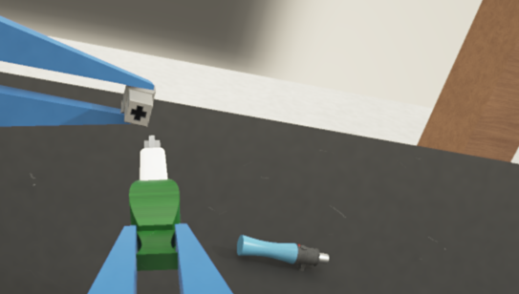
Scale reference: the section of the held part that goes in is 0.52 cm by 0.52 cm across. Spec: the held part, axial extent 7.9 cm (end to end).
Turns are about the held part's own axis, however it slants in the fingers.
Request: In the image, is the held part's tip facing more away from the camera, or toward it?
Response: Away

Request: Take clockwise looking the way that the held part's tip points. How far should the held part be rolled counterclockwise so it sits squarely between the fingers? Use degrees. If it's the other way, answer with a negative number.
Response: 0.0
